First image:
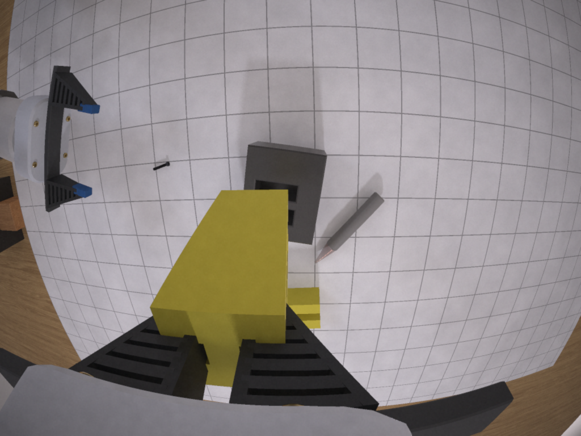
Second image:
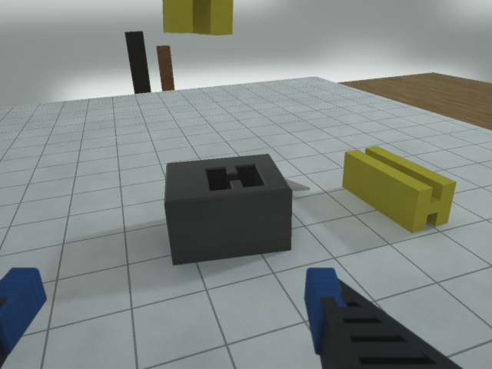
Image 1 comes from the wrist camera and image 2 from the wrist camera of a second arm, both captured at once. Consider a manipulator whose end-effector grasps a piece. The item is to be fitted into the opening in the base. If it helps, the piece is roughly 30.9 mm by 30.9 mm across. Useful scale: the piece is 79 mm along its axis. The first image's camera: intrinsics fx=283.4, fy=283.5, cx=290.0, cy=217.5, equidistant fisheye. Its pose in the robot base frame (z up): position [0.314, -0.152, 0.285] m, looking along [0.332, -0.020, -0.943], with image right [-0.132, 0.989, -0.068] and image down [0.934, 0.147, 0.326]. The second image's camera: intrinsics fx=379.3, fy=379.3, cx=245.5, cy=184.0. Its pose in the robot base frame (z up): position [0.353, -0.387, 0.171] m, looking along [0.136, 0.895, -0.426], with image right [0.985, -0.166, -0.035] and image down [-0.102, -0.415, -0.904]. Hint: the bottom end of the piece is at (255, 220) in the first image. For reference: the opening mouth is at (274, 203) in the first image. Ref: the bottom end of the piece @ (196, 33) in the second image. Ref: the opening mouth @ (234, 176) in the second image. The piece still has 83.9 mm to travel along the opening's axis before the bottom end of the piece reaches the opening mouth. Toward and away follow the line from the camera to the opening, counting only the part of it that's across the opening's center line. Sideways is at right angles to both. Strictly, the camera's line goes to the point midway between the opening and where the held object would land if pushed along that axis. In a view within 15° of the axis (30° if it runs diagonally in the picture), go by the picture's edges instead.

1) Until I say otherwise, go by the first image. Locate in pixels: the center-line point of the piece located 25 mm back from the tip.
(248, 247)
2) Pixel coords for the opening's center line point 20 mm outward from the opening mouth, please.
(270, 211)
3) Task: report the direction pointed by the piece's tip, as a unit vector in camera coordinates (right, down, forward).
[0.00, -0.42, 0.91]
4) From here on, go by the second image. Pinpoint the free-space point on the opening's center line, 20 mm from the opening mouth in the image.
(232, 145)
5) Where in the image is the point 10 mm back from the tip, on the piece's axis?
(196, 12)
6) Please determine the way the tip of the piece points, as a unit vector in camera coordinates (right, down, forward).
[-0.04, 0.94, 0.34]
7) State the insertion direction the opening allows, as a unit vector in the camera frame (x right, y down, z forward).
[0.04, 0.90, 0.43]
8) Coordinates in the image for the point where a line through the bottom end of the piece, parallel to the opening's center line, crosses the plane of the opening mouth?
(208, 179)
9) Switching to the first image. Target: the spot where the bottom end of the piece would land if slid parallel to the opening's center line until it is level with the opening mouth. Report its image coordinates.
(276, 183)
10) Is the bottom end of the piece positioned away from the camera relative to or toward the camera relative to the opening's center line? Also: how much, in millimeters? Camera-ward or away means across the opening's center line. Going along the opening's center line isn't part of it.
toward, 15.1 mm
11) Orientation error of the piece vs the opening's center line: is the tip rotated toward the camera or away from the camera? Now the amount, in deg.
toward, 4 degrees
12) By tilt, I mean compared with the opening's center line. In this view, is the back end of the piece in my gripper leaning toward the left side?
No
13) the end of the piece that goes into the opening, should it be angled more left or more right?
right
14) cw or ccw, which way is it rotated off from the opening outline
ccw
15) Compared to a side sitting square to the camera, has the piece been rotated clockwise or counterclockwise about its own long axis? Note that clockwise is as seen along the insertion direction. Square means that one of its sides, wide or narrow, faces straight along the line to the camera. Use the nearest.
counterclockwise
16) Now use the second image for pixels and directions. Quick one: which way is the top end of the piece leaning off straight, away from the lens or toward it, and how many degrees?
Away from the lens, 5°
